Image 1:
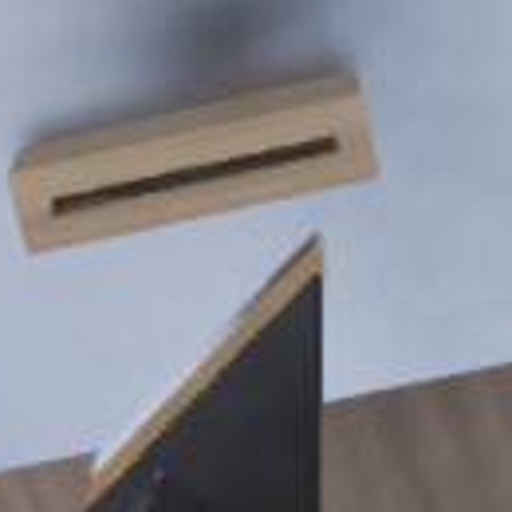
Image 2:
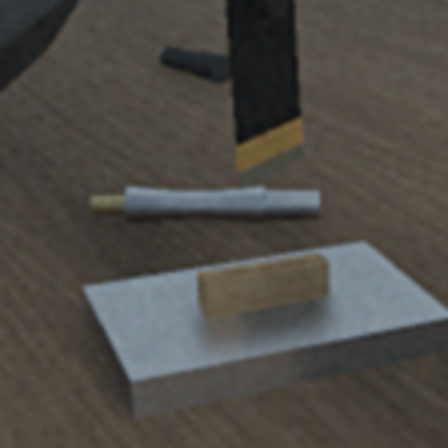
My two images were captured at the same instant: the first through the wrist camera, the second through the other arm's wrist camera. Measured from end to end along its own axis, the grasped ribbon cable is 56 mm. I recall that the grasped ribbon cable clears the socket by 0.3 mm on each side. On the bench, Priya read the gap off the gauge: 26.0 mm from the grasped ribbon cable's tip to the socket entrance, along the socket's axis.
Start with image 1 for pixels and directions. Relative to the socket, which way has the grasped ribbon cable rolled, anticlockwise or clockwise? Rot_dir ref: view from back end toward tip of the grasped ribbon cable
Anticlockwise

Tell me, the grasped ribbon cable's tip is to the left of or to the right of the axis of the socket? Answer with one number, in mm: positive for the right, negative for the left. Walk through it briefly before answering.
Tip at x=208, y=349, socket at x=192, y=176
Gap along the axis ≈ 26.0 mm
Pushed straight in, it lands at x=211, y=248
Its miss has a component of 22.3 px to the right
Scale that way ≈ 11.61 px/mm
Offset = 22.3 / 11.61 = 1.9 mm
=> 1.9

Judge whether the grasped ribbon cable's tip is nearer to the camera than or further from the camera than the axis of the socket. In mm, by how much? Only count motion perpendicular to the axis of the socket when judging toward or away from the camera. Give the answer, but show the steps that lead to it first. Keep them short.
Image 1: tip at x=208, y=349, socket at x=192, y=176
Image 2: tip at x=272, y=172, socket at x=264, y=267
Let g be the gap along the axis, d the offset away from image 1's camera, and s the offset to the right in image 1
s ≈ 1.9 mm
In image 1 it looks 12.7 mm out along the axis: 0.25 g + 0.97 d - 0.02 s = 12.7
In image 2 it looks 21.6 mm out along the axis: 0.92 g - 0.39 d + 0.02 s = 21.6
Solving: g = 26.1 mm, d = 6.4 mm
=> Further, 6.4 mm
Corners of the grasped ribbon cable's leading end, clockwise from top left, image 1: x=314, y=230, x=323, y=238, x=107, y=461, x=98, y=454
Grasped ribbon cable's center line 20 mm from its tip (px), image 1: x=191, y=454
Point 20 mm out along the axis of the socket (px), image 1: x=188, y=242
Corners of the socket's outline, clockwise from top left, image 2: x=212, y=274, x=312, y=258, x=314, y=260, x=214, y=276
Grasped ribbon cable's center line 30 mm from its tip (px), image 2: x=264, y=45
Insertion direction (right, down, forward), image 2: [-0.02, 0.96, 0.27]
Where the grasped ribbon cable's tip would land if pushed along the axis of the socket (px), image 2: x=274, y=277

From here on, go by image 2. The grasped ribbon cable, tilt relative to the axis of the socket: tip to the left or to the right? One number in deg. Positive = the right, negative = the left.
3

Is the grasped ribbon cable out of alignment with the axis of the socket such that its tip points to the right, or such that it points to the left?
Right

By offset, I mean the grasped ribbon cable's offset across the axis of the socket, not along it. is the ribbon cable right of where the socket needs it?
yes

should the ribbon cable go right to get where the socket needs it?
no
